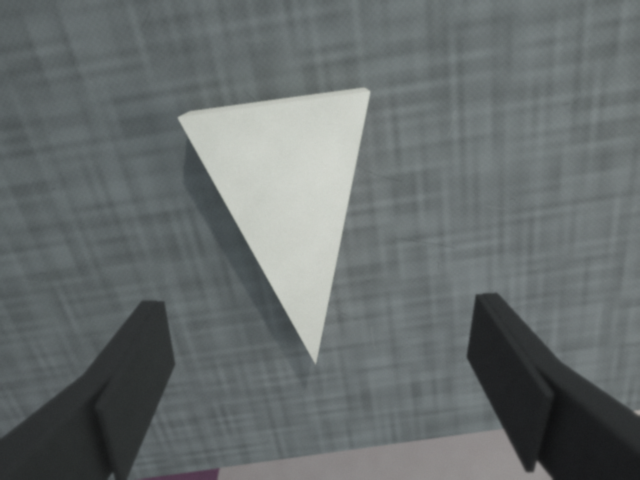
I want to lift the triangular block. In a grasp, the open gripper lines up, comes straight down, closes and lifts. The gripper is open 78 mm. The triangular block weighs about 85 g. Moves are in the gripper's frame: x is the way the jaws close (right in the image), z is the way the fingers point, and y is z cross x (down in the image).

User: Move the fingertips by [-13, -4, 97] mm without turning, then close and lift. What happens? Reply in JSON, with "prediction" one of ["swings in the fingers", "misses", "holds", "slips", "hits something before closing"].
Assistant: {"prediction": "holds"}

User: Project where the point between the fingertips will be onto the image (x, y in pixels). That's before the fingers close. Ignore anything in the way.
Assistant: [286, 199]

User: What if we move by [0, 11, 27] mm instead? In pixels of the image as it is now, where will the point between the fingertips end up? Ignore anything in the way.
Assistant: [319, 310]

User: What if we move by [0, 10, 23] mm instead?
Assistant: [319, 313]

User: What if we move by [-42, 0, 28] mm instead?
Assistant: [185, 280]

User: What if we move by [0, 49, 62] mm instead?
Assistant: [318, 341]
